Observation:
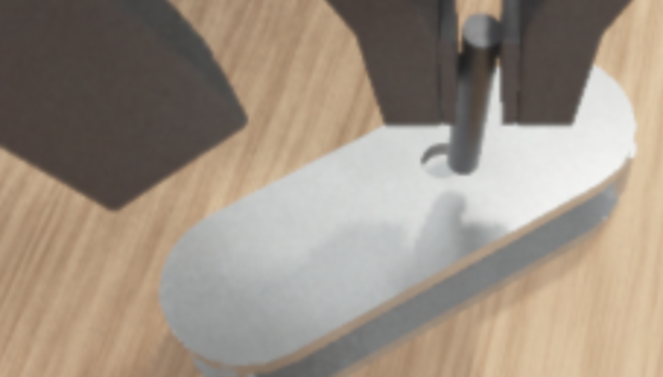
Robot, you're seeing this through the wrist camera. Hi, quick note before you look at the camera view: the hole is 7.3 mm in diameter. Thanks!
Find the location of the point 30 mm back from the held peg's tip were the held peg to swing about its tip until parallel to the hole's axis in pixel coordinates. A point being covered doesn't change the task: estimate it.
(459, 32)
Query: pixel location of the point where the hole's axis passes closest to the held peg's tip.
(440, 133)
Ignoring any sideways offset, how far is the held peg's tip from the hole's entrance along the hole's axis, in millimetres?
7.8 mm
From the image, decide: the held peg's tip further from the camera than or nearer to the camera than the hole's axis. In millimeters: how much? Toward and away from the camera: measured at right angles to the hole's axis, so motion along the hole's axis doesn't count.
Nearer, 5.6 mm
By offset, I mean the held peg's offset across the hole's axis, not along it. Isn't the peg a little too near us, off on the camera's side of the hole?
Yes
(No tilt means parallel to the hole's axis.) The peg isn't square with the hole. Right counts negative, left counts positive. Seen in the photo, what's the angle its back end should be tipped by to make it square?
5°
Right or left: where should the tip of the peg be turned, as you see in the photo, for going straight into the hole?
right
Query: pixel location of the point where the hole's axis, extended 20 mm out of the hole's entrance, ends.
(437, 85)
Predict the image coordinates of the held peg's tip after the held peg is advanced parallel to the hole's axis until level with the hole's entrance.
(463, 187)
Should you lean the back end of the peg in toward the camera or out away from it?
away
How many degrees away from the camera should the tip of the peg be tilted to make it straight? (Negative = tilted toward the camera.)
-4°
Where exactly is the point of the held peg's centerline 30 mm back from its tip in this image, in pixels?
(480, 44)
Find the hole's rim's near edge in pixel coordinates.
(442, 178)
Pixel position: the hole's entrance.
(442, 160)
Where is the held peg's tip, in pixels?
(463, 160)
